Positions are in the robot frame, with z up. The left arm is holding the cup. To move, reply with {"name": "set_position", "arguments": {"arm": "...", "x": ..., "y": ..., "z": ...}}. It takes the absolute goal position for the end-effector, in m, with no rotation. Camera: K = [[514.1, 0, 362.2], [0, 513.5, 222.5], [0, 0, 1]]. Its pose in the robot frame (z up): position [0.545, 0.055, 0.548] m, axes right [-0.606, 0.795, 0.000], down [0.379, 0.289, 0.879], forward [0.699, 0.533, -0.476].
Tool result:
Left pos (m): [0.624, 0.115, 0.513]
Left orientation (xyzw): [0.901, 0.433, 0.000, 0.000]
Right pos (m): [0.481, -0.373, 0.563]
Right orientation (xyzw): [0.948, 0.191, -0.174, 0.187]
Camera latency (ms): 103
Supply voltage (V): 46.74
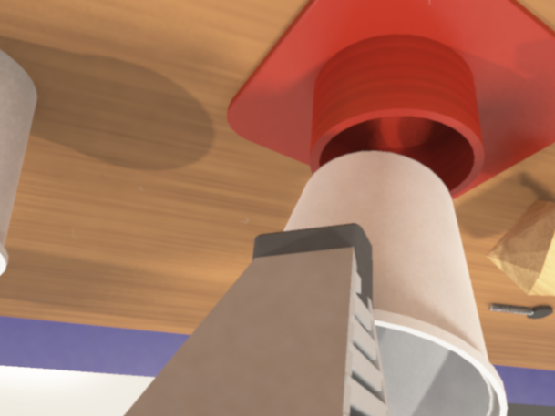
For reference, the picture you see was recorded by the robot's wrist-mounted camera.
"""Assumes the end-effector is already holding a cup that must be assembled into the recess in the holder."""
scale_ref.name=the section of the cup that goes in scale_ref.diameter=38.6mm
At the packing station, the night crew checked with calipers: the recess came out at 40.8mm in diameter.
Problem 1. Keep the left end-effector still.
{"name": "set_position", "arguments": {"arm": "left", "x": 0.624, "y": 0.115, "z": 0.513}}

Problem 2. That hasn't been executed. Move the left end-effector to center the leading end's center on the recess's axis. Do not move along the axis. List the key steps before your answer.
Now at [0.624, 0.115, 0.513]
Move by [-0.004, 0.004, 0.000]
x: 0.624 - 0.004 = 0.620
y: 0.115 + 0.004 = 0.119
z: 0.513 + 0.000 = 0.513
So: {"name": "set_position", "arguments": {"arm": "left", "x": 0.620, "y": 0.119, "z": 0.513}}
